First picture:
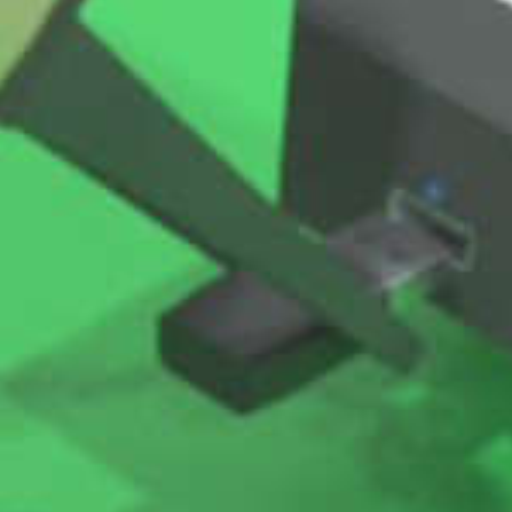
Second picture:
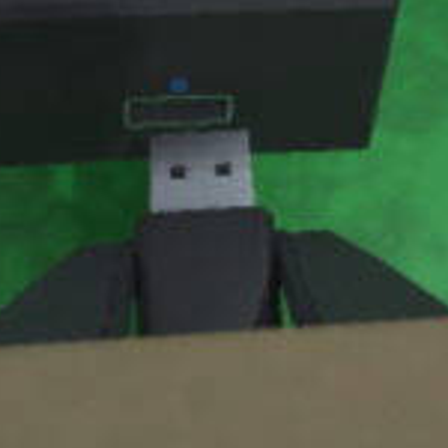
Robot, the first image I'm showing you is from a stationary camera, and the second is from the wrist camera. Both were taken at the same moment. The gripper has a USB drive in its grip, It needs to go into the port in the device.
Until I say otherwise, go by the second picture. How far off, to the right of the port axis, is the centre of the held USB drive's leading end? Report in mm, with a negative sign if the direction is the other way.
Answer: 2.2
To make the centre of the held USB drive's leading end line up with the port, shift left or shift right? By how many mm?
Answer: 2.2 mm left
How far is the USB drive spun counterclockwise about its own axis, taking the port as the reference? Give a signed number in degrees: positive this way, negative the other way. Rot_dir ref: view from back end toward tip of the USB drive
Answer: 3.0
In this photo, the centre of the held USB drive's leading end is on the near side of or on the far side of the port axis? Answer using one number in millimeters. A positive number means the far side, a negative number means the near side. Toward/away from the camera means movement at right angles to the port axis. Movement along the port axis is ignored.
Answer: -1.4
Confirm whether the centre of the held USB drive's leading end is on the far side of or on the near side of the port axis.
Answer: near side
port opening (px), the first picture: (430, 229)
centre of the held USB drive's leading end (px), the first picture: (411, 245)
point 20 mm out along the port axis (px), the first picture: (318, 294)
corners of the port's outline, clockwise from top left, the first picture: (394, 189), (471, 234), (466, 269), (389, 223)
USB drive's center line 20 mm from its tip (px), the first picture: (295, 312)
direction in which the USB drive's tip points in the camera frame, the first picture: [0.70, -0.48, 0.53]
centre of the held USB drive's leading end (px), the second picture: (198, 142)
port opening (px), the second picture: (178, 110)
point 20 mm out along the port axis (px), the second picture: (188, 248)
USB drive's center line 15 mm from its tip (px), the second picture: (205, 249)
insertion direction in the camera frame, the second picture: [-0.11, -0.88, 0.45]
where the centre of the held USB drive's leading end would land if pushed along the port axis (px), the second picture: (195, 102)
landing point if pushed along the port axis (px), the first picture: (444, 226)
